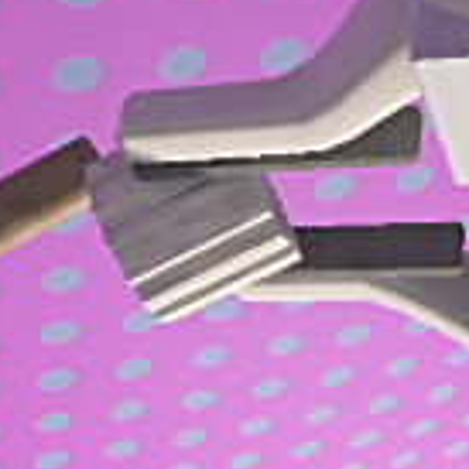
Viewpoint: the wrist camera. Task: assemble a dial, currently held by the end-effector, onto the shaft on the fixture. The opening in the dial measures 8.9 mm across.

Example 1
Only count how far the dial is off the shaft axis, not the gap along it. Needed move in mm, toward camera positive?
-14 mm
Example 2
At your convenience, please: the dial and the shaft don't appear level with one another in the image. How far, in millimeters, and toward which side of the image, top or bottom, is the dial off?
Toward the bottom, 10 mm
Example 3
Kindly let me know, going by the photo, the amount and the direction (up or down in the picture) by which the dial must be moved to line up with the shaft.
Up, 10 mm
